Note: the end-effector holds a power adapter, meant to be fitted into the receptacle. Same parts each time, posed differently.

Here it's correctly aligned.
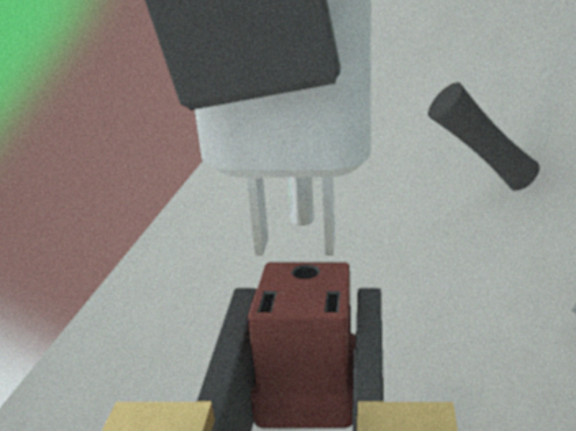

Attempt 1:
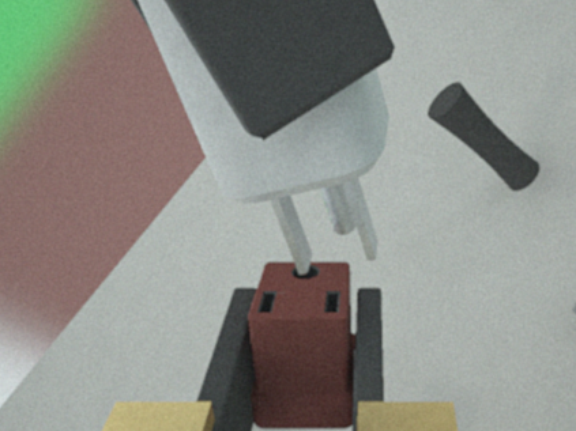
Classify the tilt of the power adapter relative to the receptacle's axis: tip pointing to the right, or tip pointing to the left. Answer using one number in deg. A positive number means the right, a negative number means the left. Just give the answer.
15
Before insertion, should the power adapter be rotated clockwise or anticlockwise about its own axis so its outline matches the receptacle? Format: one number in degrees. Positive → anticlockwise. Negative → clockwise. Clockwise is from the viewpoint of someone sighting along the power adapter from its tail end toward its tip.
4
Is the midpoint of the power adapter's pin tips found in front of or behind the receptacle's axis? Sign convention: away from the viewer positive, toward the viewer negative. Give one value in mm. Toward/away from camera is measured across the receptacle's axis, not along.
-4.2
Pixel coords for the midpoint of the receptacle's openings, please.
(302, 287)
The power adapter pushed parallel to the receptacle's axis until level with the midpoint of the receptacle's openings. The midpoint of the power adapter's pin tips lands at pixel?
(344, 296)
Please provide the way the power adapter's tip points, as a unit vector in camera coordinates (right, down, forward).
[0.27, 0.86, 0.44]

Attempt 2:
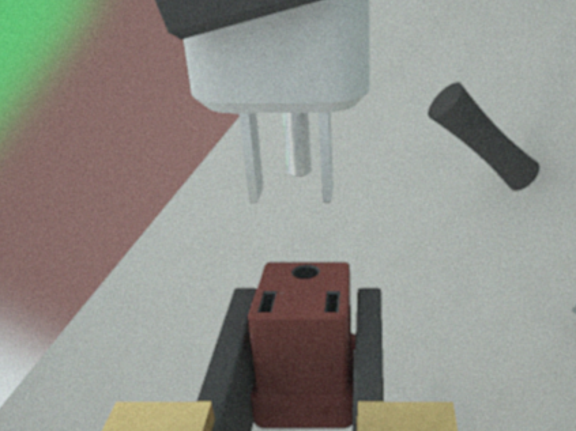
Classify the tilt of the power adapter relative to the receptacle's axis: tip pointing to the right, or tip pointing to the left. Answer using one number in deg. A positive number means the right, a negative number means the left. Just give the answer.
0
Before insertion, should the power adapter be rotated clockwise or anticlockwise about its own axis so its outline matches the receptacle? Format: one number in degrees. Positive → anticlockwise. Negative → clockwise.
0
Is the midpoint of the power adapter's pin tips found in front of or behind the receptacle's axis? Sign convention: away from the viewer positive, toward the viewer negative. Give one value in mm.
0.1
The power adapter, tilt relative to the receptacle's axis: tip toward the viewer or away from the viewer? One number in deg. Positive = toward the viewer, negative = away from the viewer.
0
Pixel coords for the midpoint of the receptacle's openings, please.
(302, 287)
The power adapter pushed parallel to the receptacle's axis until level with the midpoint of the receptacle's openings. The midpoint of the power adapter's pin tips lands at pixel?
(302, 286)
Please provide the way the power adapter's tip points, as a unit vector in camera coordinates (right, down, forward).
[0.01, 0.89, 0.46]

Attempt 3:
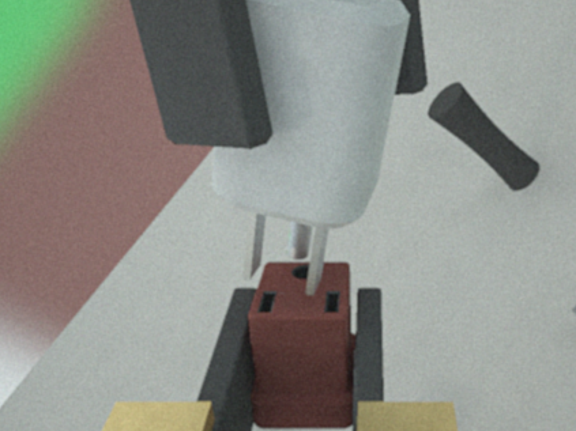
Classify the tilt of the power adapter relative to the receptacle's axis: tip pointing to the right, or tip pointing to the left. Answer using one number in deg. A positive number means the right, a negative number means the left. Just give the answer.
-10
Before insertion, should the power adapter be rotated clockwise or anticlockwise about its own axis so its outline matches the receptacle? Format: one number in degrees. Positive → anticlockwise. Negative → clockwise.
9
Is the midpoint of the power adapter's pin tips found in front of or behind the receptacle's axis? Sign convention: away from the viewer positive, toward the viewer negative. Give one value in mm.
4.1
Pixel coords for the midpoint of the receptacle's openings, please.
(302, 287)
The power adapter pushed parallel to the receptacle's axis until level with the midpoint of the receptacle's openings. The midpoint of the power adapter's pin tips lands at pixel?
(290, 277)
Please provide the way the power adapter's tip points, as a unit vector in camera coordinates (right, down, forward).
[-0.17, 0.88, 0.43]

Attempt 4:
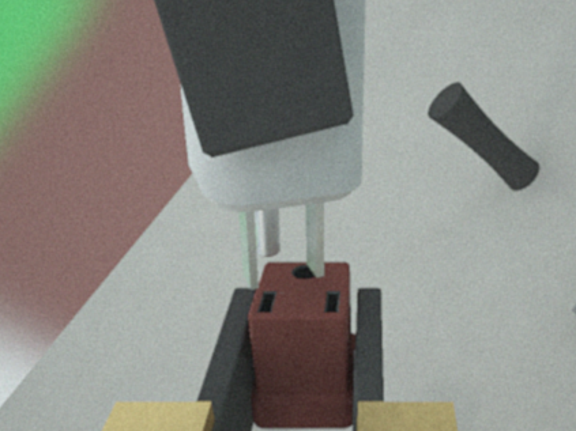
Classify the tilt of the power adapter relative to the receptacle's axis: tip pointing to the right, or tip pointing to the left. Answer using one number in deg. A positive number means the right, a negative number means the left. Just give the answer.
-2
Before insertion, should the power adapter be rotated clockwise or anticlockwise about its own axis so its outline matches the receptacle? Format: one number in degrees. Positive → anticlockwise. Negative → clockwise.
-24
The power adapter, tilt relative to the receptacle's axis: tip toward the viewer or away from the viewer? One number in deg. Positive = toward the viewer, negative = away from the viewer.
3
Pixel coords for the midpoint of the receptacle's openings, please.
(302, 287)
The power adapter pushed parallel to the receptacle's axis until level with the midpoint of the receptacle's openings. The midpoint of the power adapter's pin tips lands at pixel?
(278, 287)
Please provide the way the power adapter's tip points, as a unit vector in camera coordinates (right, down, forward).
[-0.03, 0.92, 0.40]

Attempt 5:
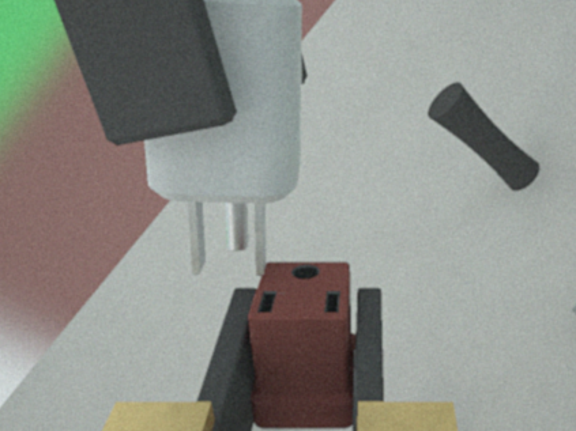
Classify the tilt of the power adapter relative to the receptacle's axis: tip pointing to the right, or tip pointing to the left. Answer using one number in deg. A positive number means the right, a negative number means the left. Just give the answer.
-4
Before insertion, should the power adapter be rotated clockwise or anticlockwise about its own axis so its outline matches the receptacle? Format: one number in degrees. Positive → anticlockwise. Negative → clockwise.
-4
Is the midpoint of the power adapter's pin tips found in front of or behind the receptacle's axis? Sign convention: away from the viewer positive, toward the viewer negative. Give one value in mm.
12.6
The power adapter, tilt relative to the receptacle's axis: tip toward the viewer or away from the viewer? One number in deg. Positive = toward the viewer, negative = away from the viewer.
5
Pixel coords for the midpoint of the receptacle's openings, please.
(302, 287)
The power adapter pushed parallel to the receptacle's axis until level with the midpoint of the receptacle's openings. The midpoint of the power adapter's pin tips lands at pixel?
(234, 262)
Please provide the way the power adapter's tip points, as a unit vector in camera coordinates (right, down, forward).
[-0.05, 0.93, 0.36]

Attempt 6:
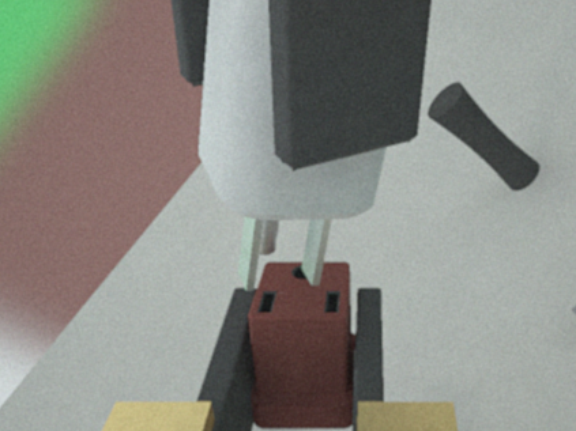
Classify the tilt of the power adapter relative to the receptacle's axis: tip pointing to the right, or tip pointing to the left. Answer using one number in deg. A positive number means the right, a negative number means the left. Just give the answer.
-11
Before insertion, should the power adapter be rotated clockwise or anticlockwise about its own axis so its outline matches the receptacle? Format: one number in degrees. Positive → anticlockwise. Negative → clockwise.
-25
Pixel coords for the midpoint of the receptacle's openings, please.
(302, 287)
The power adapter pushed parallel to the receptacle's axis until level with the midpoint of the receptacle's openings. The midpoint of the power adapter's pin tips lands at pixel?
(273, 289)
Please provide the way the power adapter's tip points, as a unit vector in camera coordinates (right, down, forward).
[-0.20, 0.88, 0.44]

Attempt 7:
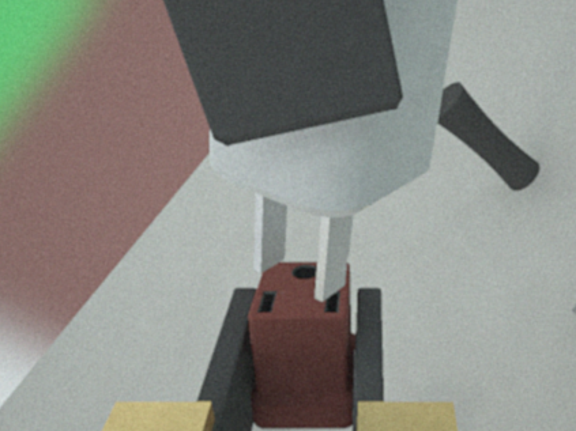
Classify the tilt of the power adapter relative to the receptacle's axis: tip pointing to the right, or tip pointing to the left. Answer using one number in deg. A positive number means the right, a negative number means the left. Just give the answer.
-6
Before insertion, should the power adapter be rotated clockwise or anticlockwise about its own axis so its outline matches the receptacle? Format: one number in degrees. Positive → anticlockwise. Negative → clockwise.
31
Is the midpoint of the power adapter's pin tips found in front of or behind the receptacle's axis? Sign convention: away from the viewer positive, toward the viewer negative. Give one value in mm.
-12.8
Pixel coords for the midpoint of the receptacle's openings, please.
(302, 287)
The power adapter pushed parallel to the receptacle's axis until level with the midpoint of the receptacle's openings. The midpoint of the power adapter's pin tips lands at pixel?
(319, 323)
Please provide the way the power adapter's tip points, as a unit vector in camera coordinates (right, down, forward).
[-0.11, 0.89, 0.45]
